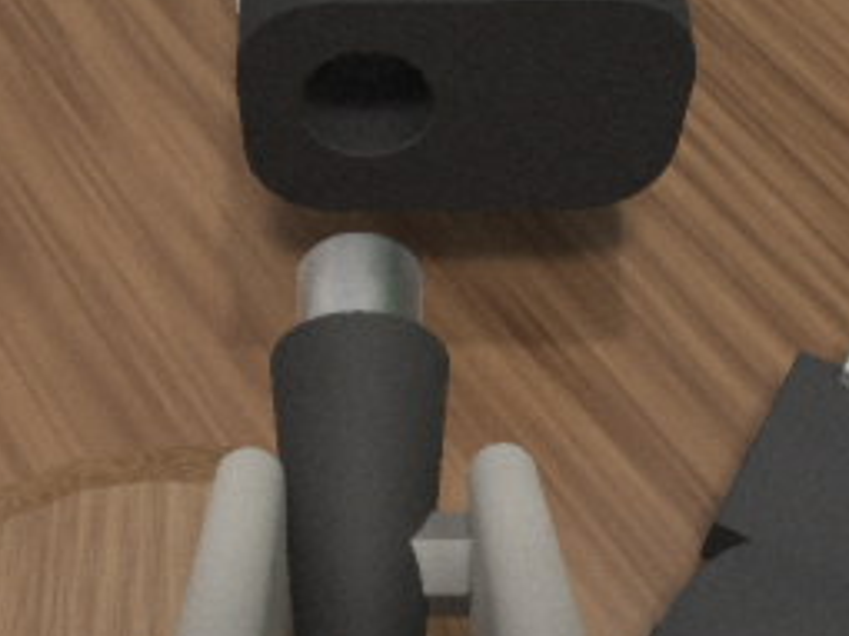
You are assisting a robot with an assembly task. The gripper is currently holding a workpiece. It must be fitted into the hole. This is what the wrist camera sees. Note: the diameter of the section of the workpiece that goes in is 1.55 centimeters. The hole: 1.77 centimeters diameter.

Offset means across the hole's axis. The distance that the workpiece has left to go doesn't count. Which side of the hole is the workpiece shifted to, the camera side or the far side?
The far side, 1 mm.
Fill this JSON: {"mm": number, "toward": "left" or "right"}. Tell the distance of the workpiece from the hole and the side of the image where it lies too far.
{"mm": 1, "toward": "left"}
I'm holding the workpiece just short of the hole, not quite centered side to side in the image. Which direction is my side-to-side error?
Leftward.
